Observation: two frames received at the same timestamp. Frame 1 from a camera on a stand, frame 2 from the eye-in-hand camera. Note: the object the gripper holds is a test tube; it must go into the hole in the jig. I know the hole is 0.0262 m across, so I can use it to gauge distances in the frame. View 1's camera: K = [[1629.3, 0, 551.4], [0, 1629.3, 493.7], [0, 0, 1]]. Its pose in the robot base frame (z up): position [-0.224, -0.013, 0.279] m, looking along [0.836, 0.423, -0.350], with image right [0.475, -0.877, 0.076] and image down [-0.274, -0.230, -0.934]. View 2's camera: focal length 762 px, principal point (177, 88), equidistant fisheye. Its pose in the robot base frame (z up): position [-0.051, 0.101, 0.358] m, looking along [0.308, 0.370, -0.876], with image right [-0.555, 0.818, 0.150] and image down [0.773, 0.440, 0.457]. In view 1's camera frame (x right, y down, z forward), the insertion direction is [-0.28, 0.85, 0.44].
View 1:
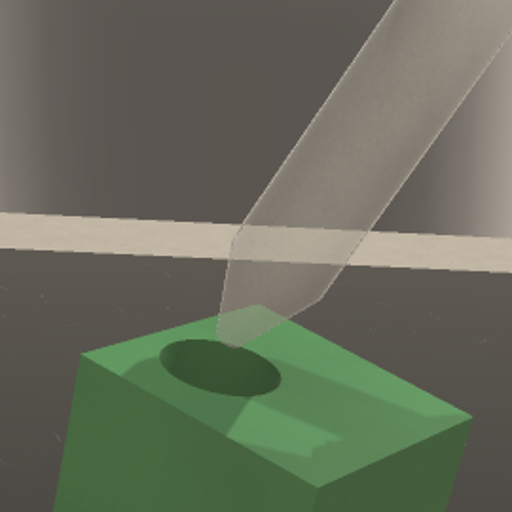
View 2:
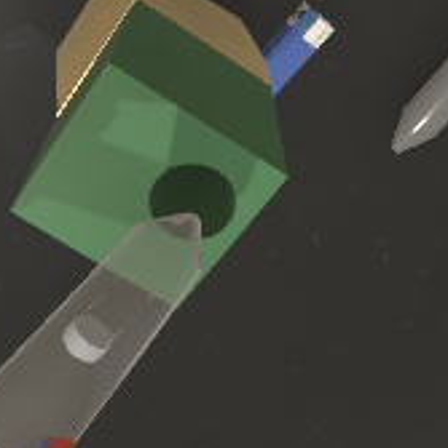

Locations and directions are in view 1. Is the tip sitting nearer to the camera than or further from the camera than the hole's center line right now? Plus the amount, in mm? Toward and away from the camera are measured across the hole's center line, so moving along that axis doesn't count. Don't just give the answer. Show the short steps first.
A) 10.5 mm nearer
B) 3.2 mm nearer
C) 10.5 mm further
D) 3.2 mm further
View 1: tip at (227, 339), hole at (220, 367)
View 2: tip at (191, 220), hole at (192, 202)
Let g be the gap along the axis, d the offset away from view 1's camera, and s the offset to the right in view 1
s ≈ 0.1 mm
In view 1 it looks 6.0 mm out along the axis: 0.91 g + 0.42 d = 6.0
In view 2 it looks 5.3 mm out along the axis: 0.48 g + 0.88 d + 0.06 s = 5.3
Solving: g = 5.1 mm, d = 3.2 mm
So: D
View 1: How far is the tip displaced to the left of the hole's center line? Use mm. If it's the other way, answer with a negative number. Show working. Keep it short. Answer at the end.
Tip at (227, 339), hole at (220, 367)
Gap along the axis ≈ 5.1 mm
Pushed straight in, it lands at (222, 360)
Its miss has a component of 0.3 px to the right
Scale that way ≈ 4.74 px/mm
Offset = 0.3 / 4.74 = 0.1 mm
So: -0.1
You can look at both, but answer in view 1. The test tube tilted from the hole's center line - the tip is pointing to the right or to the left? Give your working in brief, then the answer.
Tip at (227, 339)
50 mm back along its center line: (356, 154)
If it were straight, that would be at (275, 118)
The difference has a component of 87.3 px to the right
At about 5.0 px/mm, that's 87.3 / 5.0 = 17.5 mm
Its tail end leans asin(17.5 / 50) = 20° that way, so its tip points to the left
So: left
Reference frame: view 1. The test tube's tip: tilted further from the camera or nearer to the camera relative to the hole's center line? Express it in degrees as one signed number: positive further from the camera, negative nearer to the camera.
0
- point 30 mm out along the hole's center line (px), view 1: (249, 238)
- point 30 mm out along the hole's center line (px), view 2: (188, 256)
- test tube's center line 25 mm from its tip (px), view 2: (156, 264)
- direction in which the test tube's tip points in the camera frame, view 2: [0.39, -0.32, 0.86]
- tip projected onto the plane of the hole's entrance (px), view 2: (192, 212)
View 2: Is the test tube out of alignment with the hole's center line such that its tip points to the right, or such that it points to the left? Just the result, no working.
right
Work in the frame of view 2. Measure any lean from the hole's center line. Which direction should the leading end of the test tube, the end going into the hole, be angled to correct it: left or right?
left
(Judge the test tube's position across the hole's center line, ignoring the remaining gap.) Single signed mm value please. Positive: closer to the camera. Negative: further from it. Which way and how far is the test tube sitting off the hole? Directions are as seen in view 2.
-3.3
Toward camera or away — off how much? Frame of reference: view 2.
3.3 mm away from the camera.
